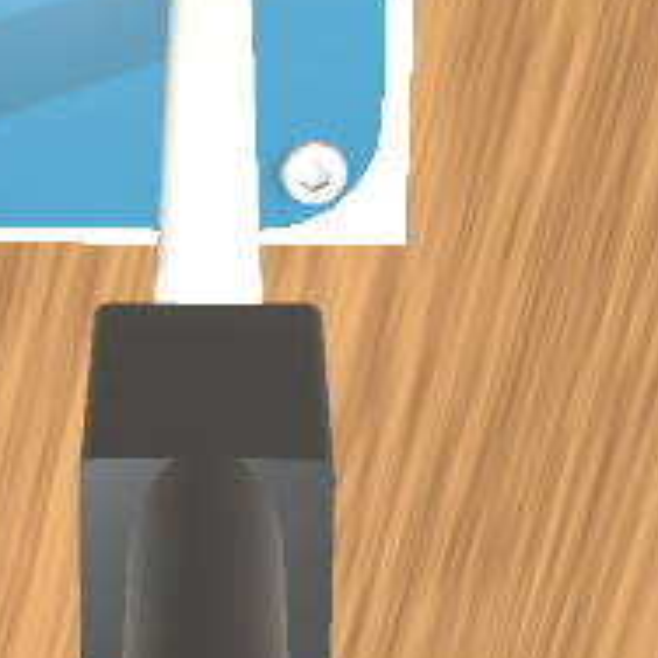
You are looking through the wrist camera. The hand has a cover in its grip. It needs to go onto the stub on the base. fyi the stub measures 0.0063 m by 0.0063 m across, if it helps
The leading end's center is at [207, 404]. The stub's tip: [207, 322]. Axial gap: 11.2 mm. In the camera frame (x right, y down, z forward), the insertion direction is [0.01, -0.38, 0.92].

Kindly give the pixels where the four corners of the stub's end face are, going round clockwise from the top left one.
[176, 293], [239, 294], [239, 351], [176, 351]
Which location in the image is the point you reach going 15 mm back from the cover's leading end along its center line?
[206, 529]
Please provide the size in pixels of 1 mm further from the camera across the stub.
15.3
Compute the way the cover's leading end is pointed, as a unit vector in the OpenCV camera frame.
[0.01, -0.38, 0.92]
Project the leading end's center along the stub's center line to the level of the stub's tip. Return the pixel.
[207, 322]
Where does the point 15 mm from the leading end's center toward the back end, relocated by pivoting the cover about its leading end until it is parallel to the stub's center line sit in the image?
[206, 529]
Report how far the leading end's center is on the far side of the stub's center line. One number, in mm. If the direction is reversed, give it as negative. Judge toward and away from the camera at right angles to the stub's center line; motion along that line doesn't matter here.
0.0
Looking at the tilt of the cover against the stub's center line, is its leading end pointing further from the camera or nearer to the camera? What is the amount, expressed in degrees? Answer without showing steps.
0 deg
